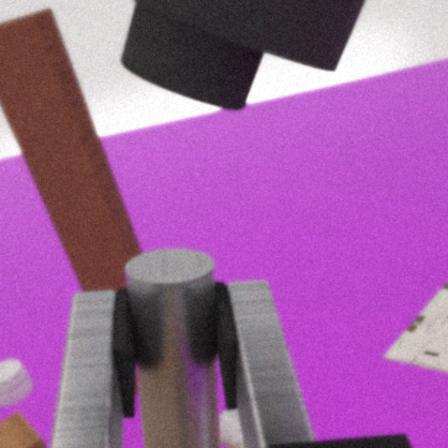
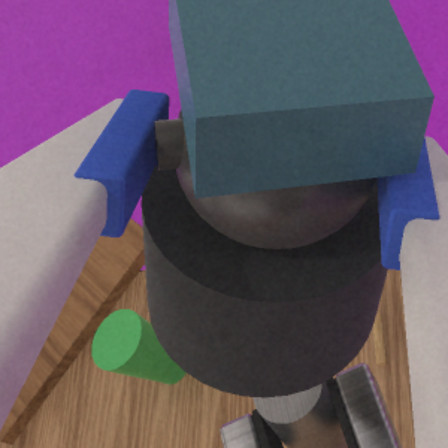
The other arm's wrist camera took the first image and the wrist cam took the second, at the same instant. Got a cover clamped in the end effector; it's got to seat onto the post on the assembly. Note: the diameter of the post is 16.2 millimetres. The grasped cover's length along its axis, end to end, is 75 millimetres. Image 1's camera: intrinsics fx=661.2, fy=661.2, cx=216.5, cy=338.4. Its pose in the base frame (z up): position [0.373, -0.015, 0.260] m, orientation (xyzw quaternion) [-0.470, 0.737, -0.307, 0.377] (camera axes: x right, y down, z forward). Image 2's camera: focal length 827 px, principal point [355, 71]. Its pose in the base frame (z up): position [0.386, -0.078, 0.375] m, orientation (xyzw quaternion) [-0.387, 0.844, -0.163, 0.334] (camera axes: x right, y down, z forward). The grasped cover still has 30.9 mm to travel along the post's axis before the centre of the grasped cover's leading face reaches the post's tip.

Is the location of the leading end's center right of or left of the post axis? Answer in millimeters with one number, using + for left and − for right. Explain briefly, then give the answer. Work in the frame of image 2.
Leading end at [261, 318], post at [287, 386]
Gap along the axis ≈ 30.9 mm
Pushed straight on, it lands at [305, 383]
Its miss has a component of 17.9 px right
Scale that way ≈ 4.31 px/mm
Offset = 17.9 / 4.31 = 4.2 mm
So: -4.2

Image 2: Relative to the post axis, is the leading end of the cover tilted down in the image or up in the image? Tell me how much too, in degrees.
Down, 5°
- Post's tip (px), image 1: [170, 264]
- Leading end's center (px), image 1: [183, 85]
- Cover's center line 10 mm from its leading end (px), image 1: [203, 19]
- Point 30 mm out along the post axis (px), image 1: [158, 91]
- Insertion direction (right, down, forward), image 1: [0.03, 0.87, 0.49]
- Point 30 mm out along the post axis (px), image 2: [243, 324]
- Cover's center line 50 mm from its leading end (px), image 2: [279, 144]
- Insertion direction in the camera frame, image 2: [0.23, 0.68, 0.70]
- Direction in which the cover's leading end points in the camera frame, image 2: [-0.13, 0.75, 0.65]
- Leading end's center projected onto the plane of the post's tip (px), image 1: [192, 265]
